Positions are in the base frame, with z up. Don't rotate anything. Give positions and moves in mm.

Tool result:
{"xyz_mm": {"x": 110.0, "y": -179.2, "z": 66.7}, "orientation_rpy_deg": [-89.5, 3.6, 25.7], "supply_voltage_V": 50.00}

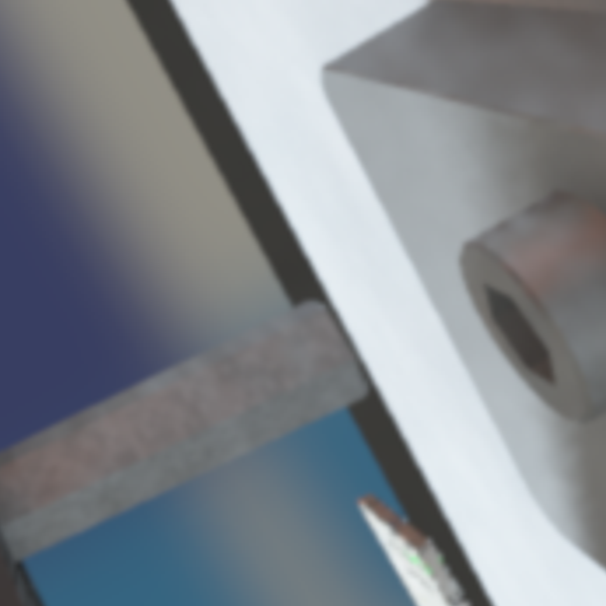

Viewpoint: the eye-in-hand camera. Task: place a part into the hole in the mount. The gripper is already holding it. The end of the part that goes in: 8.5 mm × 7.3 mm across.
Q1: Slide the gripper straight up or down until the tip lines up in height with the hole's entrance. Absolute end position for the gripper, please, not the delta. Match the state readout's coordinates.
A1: {"x": 110.0, "y": -179.2, "z": 55.3}

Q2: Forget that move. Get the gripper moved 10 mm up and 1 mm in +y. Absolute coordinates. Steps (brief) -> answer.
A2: Now at {"x": 110.0, "y": -179.2, "z": 66.7}
Move by {"x": 0.0, "y": 1.0, "z": 10.0}
x: 110.0 + 0.0 = 110.0
y: -179.2 + 1.0 = -178.2
z: 66.7 + 10.0 = 76.7
Answer: {"x": 110.0, "y": -178.2, "z": 76.7}
